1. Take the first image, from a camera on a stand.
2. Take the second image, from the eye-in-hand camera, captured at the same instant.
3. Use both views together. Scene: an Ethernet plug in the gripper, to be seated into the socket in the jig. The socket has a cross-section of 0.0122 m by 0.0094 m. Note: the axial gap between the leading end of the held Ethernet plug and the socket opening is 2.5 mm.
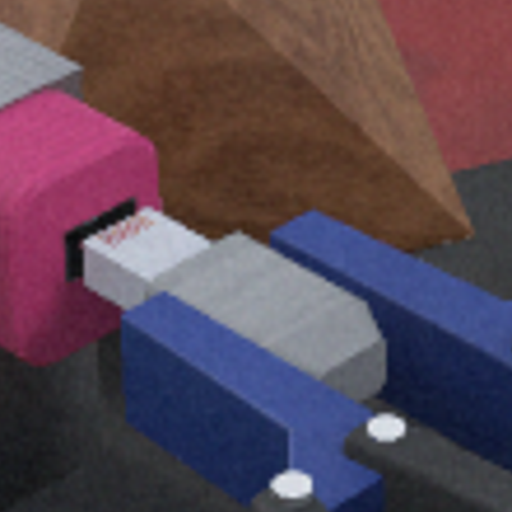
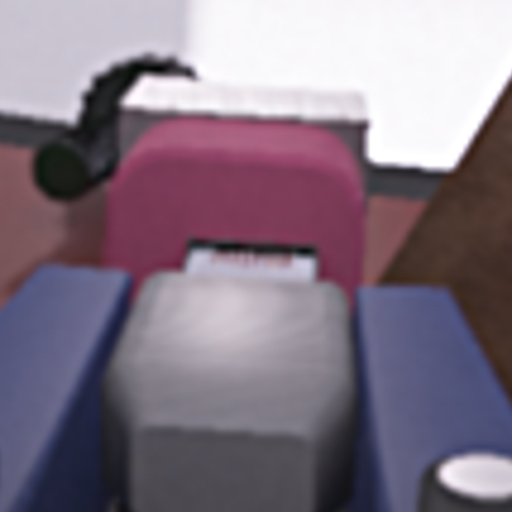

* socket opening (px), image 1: x=101, y=239
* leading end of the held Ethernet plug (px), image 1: x=115, y=245
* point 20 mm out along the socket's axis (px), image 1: x=206, y=300
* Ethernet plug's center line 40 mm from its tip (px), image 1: x=331, y=370
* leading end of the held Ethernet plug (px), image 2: x=251, y=286
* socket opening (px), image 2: x=250, y=279
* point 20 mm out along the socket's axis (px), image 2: x=239, y=350
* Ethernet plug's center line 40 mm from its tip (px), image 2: x=225, y=458
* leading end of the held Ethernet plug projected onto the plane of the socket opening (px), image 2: x=252, y=278
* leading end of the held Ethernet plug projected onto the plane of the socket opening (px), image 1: x=102, y=237
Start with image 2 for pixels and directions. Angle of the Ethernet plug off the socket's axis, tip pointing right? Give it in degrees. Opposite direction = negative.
0
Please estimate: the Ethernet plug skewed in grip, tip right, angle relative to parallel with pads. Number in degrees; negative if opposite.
0
